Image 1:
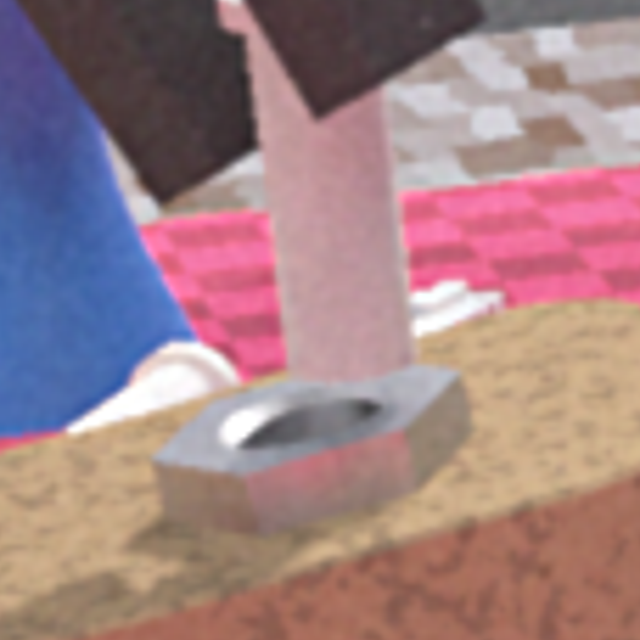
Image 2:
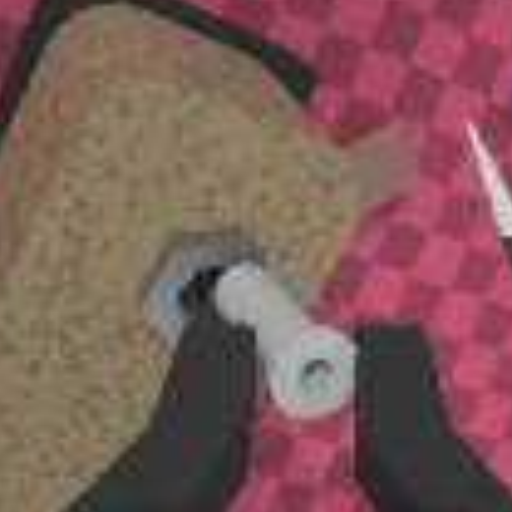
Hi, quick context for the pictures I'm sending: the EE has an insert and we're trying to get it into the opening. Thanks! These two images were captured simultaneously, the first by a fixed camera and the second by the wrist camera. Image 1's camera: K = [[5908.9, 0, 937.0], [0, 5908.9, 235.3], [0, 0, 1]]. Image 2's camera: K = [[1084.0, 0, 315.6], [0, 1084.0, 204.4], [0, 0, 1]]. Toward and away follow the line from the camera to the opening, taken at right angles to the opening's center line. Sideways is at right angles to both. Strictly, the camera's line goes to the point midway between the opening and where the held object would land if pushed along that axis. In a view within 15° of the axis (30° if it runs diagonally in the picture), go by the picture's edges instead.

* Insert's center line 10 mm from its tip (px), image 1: (336, 222)
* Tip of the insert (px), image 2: (243, 292)
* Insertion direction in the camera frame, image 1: [0.22, 0.93, 0.28]
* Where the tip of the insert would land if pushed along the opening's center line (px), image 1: (364, 406)
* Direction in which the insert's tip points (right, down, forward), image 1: [0.09, 0.95, 0.29]
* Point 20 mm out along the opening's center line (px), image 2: (250, 374)
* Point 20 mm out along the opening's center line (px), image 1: (232, 142)
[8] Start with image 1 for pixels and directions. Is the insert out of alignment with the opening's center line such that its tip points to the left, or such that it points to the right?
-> Left
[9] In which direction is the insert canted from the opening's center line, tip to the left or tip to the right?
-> Left
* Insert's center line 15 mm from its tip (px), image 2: (281, 335)
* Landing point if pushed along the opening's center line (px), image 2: (238, 282)
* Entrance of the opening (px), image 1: (305, 414)
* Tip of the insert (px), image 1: (353, 362)
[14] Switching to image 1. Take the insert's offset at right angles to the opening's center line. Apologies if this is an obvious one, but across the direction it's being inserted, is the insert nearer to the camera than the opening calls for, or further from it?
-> nearer
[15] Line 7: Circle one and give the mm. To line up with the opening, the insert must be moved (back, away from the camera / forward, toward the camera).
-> Back, away from the camera, 2 mm
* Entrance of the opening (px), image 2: (215, 300)
